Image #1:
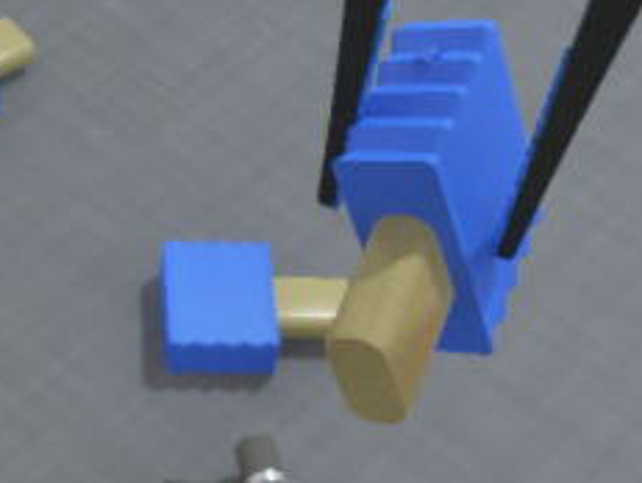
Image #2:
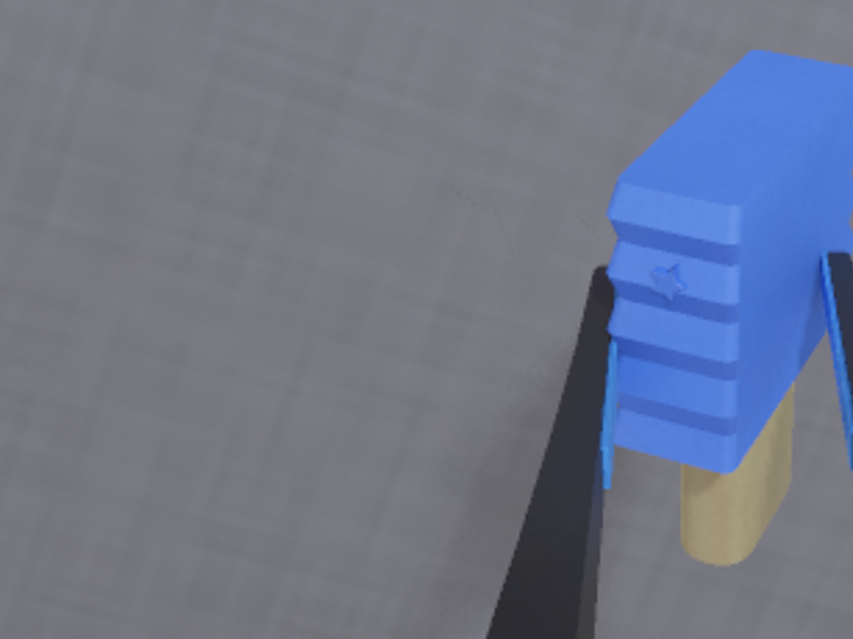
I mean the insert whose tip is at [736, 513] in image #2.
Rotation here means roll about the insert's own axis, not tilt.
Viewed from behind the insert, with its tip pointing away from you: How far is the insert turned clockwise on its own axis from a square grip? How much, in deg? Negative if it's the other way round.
25
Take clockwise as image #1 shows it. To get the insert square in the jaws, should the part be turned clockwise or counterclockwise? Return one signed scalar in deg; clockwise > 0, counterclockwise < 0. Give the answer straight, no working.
25
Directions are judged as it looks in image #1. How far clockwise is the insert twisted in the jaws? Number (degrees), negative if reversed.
-25
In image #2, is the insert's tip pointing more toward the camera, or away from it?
away
